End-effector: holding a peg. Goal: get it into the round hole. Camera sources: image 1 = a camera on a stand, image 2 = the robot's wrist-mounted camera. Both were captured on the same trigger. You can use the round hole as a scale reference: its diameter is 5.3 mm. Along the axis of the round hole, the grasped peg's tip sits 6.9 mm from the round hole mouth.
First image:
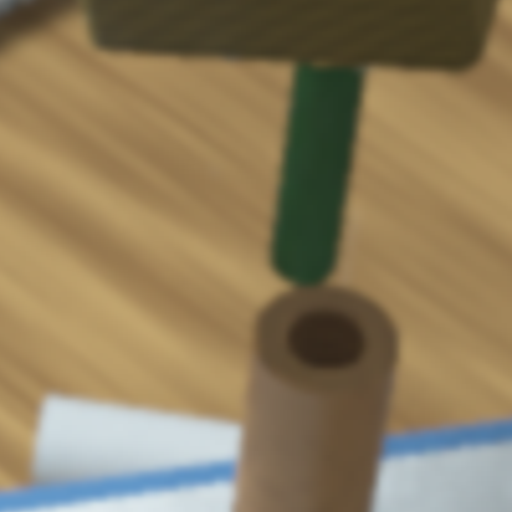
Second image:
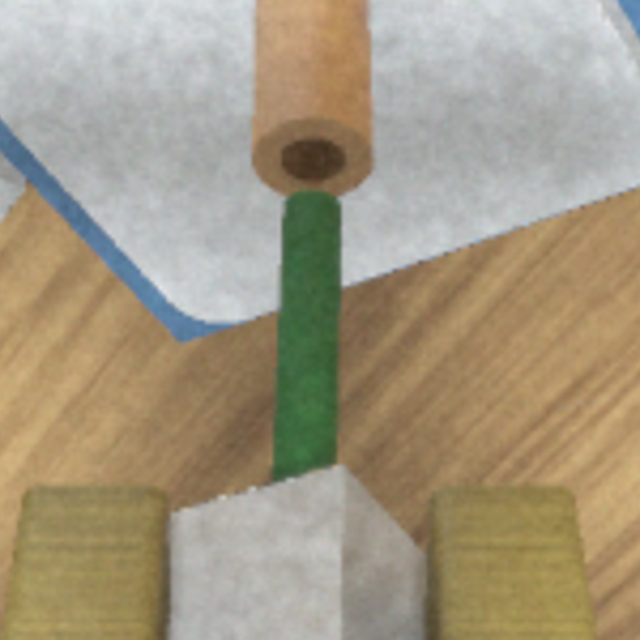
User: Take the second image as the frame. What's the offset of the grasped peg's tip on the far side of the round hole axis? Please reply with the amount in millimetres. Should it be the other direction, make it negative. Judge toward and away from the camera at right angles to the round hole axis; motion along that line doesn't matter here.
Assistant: -2.3
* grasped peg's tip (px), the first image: (303, 259)
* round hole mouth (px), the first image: (326, 335)
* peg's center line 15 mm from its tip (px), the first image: (325, 106)
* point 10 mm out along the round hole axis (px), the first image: (341, 235)
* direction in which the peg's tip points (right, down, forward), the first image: [-0.07, 0.72, 0.69]
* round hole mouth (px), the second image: (313, 163)
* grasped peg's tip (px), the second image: (312, 208)
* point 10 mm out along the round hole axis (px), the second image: (313, 256)
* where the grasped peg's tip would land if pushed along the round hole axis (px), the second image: (312, 144)
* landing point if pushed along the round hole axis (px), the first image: (294, 328)
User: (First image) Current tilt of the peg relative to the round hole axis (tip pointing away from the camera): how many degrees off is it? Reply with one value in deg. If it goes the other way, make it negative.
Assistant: 1.6
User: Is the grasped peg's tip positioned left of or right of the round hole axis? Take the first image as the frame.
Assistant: left
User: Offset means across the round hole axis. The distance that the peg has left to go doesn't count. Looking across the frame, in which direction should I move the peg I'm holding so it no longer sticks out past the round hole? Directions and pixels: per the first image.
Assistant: To the right.
